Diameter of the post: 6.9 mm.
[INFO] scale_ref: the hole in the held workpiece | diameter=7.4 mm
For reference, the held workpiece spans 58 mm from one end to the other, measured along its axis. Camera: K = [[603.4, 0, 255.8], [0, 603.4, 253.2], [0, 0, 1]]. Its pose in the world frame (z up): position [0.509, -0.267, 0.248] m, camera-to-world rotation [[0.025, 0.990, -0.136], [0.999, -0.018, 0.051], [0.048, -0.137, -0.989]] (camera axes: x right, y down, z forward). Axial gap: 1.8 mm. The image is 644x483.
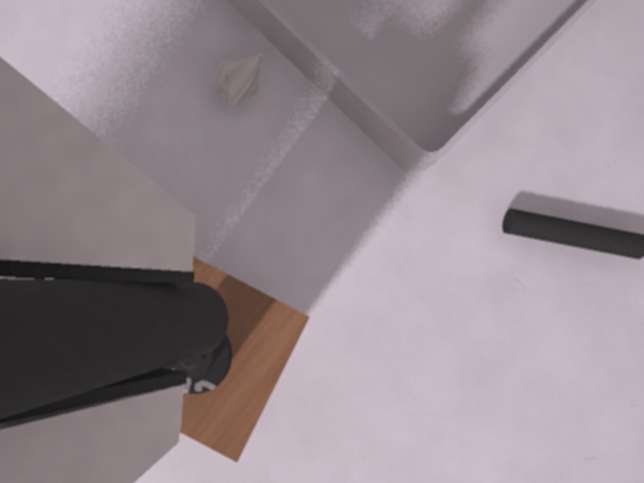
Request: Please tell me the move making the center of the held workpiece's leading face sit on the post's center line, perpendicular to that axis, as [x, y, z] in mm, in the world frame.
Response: [6.0, -1.0, 0.0]
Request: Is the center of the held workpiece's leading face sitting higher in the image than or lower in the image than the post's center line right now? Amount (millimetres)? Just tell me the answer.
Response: Higher, 6.0 mm
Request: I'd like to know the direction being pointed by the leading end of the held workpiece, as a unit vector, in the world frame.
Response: [-0.07, 0.31, -0.95]
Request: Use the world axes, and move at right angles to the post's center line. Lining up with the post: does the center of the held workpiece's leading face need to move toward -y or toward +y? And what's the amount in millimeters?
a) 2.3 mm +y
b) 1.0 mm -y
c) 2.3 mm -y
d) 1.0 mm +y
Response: b
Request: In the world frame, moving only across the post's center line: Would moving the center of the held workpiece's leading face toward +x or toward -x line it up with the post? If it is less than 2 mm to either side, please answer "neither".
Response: +x
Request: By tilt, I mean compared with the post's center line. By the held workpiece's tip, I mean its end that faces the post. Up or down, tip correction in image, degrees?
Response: Down 5°
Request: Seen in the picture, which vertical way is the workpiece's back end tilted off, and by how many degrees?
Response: Down, 5°
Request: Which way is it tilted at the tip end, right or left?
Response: right
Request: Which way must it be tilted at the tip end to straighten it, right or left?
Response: left
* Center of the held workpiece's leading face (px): (194,318)
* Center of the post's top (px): (188,359)
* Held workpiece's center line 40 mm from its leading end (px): (20,343)
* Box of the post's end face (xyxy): [181, 352, 195, 366]
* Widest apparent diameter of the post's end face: 14 px
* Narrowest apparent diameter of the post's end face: 14 px
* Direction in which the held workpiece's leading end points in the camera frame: [0.26, 0.05, 0.96]
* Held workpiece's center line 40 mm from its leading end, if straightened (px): (167,303)
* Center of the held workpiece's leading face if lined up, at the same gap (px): (187,360)
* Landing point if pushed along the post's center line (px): (194,318)
